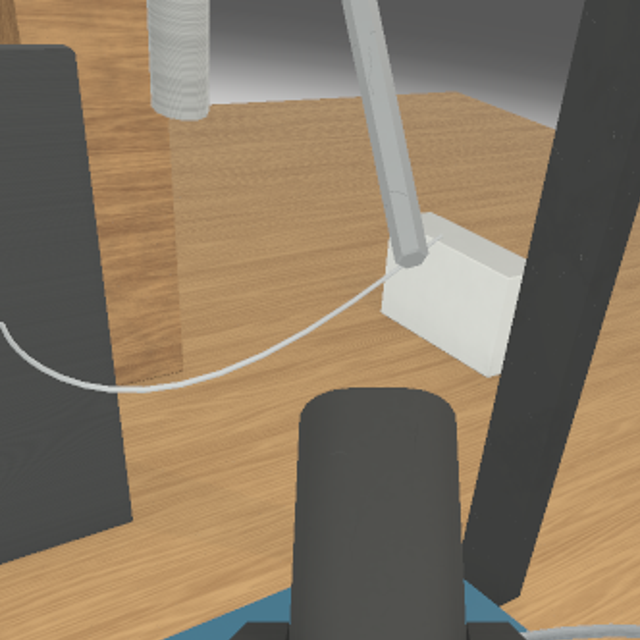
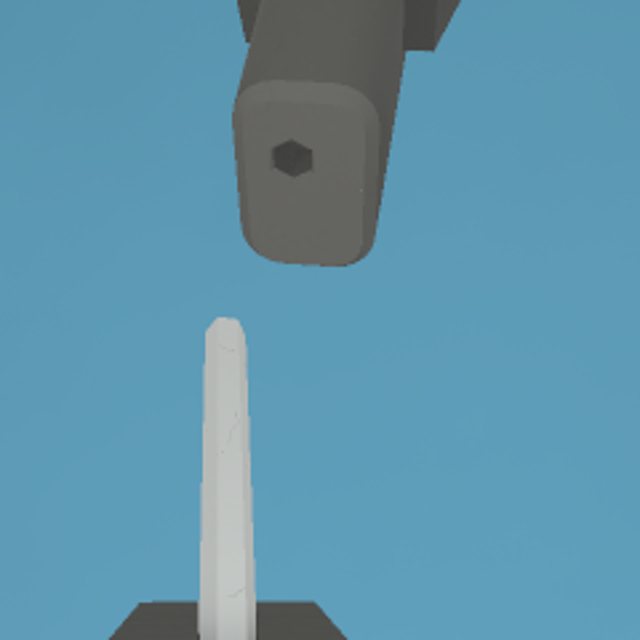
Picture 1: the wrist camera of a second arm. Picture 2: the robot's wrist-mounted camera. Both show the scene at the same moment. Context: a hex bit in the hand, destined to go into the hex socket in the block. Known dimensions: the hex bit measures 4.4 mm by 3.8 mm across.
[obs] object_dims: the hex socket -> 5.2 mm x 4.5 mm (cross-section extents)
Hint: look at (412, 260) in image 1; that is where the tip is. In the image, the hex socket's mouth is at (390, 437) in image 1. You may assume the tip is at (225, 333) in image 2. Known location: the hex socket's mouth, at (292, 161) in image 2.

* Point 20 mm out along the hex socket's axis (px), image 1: (389, 308)
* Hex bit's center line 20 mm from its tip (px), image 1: (381, 107)
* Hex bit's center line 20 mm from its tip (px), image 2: (226, 426)
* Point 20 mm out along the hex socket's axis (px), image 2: (264, 286)
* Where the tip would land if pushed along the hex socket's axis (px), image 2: (267, 156)
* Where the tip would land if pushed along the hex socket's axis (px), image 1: (416, 434)
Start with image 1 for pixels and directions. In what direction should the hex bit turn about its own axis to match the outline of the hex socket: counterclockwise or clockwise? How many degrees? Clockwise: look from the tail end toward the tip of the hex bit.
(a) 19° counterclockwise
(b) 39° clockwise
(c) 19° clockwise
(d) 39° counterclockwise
c
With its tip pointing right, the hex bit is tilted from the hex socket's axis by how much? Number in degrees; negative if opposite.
+11
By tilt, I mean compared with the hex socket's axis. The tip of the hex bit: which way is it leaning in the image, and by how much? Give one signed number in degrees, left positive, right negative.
-11°
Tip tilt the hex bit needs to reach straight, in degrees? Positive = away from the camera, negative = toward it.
-22°
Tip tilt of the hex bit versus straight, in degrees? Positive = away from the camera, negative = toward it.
+22°
